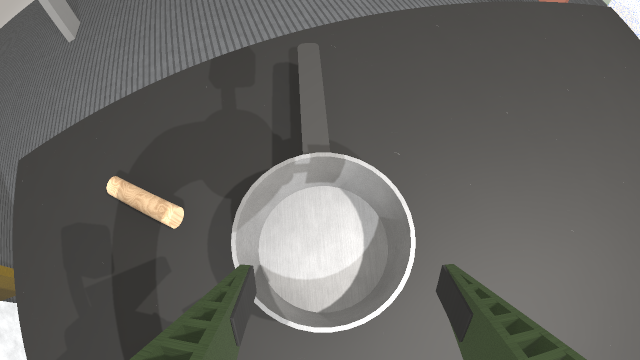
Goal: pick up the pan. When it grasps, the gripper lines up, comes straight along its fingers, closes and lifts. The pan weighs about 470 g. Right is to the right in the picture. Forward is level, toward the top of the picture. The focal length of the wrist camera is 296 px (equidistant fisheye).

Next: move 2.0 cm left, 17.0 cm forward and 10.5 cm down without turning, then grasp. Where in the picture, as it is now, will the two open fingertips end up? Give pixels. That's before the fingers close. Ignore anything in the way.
(272, 97) and (350, 97)

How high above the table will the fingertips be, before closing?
3.2 cm

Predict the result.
It swings in the fingers, since they grip too far from its center of mass.

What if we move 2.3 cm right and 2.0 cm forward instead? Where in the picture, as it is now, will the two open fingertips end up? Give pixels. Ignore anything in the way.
(314, 230) and (481, 227)

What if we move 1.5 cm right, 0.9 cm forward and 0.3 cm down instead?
(293, 259) and (465, 255)
